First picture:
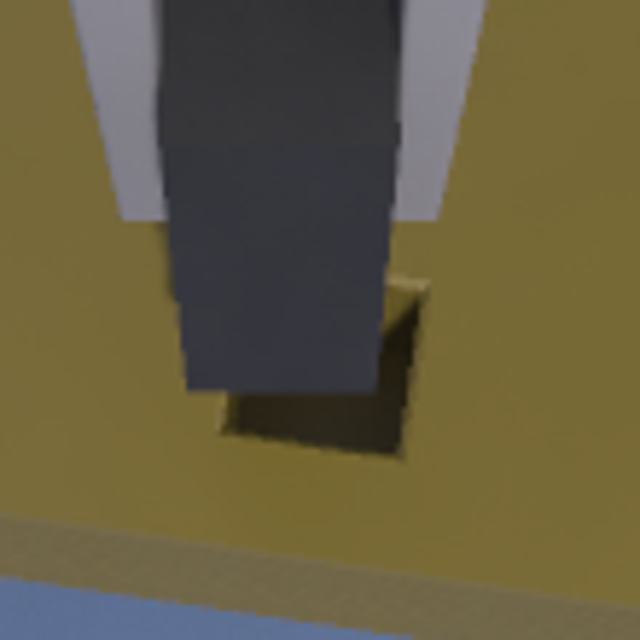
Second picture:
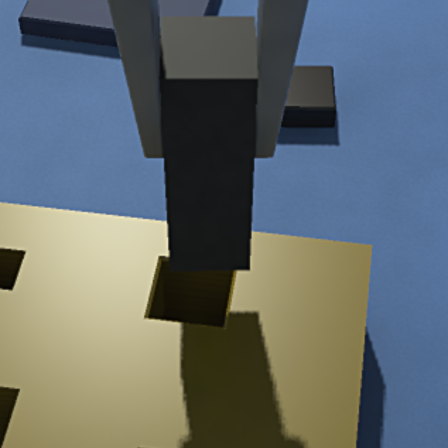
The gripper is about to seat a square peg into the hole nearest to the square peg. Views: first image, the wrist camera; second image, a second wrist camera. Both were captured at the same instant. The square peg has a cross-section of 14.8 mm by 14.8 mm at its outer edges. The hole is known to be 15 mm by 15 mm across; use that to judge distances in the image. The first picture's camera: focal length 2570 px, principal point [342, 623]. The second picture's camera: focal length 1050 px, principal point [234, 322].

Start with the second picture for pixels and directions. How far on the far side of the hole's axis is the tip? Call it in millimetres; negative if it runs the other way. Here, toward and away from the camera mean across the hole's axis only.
0.7
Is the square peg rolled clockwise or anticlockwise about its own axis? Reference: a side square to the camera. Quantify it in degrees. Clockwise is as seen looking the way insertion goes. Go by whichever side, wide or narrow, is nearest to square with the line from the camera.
0 deg
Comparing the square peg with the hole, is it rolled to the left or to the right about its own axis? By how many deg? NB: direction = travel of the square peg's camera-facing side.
Right, 9 deg
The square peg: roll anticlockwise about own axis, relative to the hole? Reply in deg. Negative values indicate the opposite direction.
9
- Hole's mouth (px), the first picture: [323, 356]
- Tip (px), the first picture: [280, 303]
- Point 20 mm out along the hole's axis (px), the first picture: [327, 266]
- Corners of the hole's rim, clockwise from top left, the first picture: [249, 261], [423, 287], [398, 453], [221, 427]
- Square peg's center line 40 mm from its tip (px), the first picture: [279, 73]
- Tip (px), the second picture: [209, 240]
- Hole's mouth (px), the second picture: [191, 291]
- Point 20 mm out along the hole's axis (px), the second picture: [189, 223]
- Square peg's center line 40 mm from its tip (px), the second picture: [208, 73]
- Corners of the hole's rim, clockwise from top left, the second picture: [161, 258], [234, 266], [223, 325], [147, 316]
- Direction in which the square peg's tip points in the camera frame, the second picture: [-0.02, 0.60, 0.80]
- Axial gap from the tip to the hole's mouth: 14.2 mm
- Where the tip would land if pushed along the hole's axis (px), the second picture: [209, 287]
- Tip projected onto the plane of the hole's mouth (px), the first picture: [280, 365]
